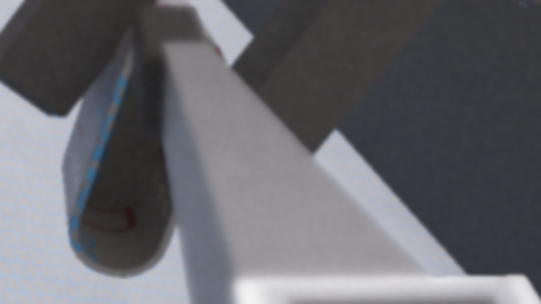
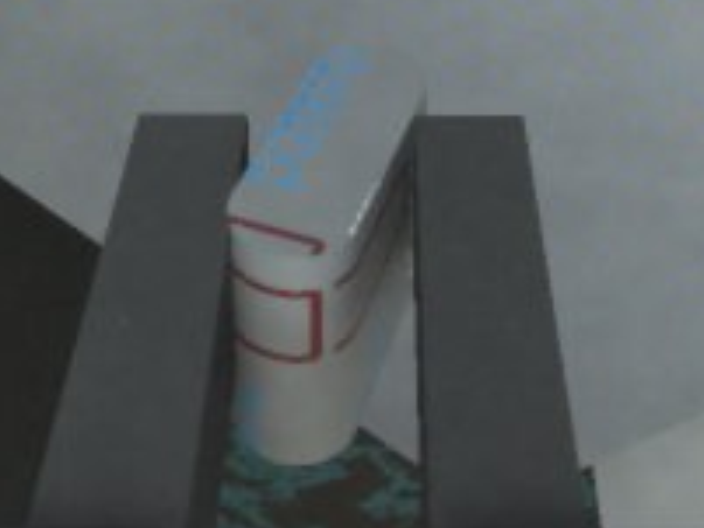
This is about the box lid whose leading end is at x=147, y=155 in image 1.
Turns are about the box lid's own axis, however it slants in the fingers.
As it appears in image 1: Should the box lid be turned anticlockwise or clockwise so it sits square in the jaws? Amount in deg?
clockwise, 19 degrees
